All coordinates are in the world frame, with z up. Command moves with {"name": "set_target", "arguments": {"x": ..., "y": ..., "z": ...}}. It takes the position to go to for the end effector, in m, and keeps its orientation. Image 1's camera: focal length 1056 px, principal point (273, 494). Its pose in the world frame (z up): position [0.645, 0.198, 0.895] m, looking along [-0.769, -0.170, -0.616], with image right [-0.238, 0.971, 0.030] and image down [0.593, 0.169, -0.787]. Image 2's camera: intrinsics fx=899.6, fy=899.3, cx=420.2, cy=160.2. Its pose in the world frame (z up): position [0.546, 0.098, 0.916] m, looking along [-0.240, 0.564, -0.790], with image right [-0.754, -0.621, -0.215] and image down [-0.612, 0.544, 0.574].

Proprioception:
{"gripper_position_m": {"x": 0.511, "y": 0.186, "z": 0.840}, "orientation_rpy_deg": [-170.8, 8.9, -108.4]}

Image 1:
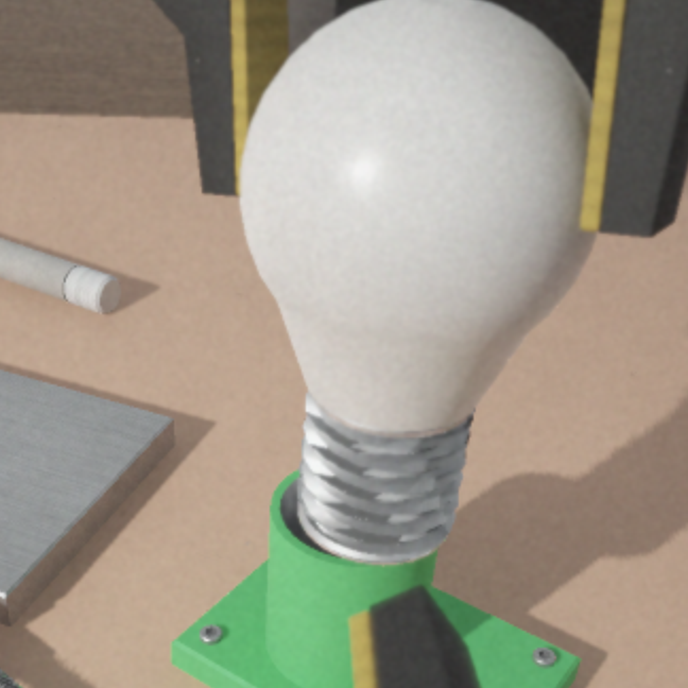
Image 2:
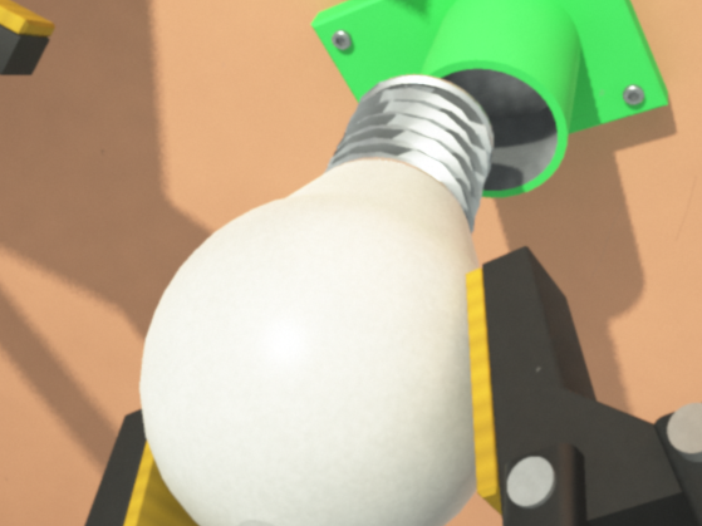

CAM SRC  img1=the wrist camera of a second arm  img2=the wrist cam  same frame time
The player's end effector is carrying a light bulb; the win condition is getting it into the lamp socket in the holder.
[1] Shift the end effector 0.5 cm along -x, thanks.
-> {"name": "set_target", "arguments": {"x": 0.506, "y": 0.186, "z": 0.840}}
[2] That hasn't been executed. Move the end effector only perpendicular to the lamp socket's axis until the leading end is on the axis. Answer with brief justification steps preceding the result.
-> Now at {"x": 0.511, "y": 0.186, "z": 0.840}
Move by {"x": -0.009, "y": -0.004, "z": 0.000}
x: 0.511 - 0.009 = 0.502
y: 0.186 - 0.004 = 0.182
z: 0.840 + 0.000 = 0.840
Final answer: {"name": "set_target", "arguments": {"x": 0.502, "y": 0.182, "z": 0.840}}
